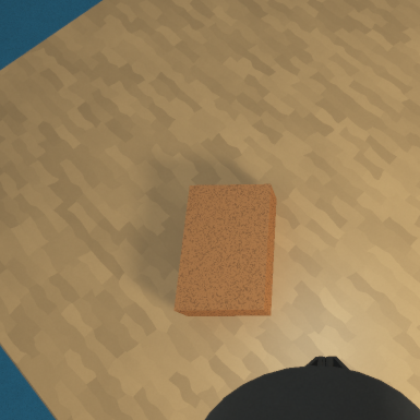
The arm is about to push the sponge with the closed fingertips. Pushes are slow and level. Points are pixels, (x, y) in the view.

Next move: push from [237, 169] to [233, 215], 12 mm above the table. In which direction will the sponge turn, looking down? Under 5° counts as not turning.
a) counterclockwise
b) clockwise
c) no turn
c
